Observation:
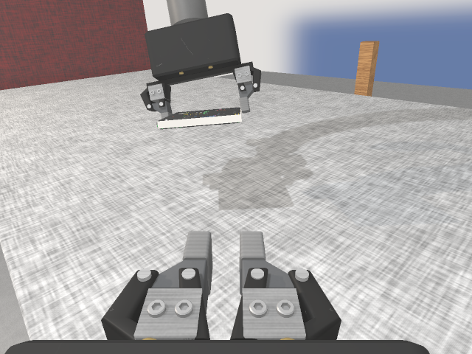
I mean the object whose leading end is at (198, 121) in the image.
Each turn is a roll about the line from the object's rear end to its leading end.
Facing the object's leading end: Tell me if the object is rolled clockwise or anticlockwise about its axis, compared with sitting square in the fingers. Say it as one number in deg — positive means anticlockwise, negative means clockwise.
-6
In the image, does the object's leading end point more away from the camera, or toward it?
Toward
